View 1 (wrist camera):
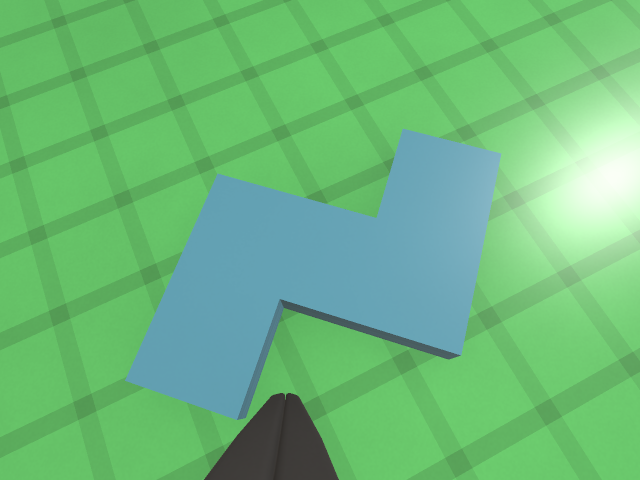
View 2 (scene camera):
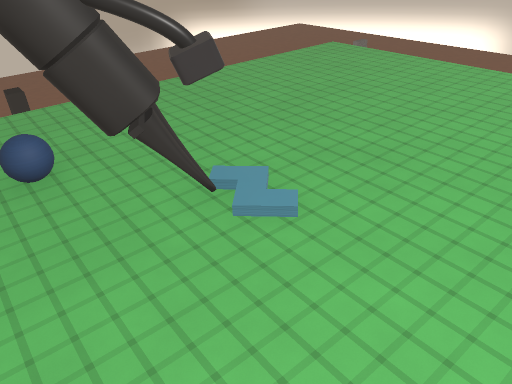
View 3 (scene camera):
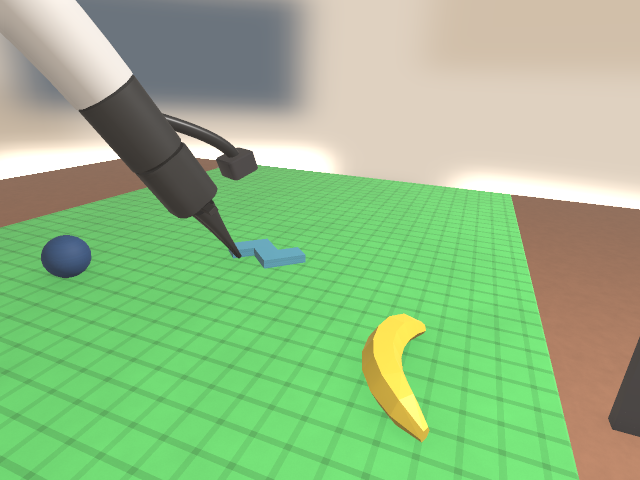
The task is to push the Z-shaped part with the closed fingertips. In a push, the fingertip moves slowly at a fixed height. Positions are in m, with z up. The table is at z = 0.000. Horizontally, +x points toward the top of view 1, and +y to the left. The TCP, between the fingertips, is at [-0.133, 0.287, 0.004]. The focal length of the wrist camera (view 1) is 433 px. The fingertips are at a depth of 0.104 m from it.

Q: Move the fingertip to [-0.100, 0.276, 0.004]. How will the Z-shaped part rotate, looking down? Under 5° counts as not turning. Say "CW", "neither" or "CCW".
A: neither

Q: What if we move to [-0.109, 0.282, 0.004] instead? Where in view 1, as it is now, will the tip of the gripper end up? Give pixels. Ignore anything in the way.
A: [307, 305]
